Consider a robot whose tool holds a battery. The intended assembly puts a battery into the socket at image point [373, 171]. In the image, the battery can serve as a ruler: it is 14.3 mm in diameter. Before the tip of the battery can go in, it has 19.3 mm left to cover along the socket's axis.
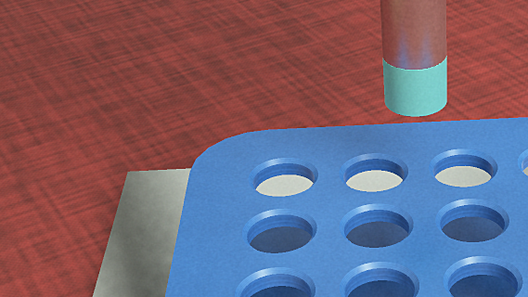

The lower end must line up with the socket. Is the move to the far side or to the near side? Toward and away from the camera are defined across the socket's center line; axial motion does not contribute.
far side
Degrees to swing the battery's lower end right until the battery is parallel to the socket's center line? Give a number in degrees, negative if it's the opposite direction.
0
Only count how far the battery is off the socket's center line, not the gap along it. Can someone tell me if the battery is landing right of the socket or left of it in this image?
It's landing right of it.
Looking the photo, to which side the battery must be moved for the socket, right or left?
Left
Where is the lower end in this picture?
(415, 102)
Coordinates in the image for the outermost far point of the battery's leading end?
(414, 86)
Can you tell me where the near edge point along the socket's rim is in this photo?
(373, 189)
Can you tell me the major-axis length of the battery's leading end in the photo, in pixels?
62 px
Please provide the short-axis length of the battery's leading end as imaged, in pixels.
31 px
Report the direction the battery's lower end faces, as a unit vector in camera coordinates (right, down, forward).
[0.01, 0.78, 0.63]
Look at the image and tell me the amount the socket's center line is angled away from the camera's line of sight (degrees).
57°
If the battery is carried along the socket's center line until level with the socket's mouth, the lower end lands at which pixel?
(417, 172)
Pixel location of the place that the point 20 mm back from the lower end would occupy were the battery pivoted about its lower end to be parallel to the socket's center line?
(413, 21)
